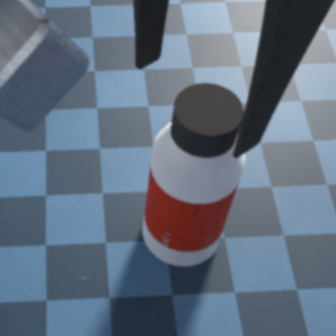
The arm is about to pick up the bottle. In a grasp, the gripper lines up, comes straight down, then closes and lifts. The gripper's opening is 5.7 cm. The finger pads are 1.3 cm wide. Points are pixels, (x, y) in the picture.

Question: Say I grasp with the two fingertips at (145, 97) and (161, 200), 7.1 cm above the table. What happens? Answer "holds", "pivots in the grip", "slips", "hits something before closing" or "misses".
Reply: slips
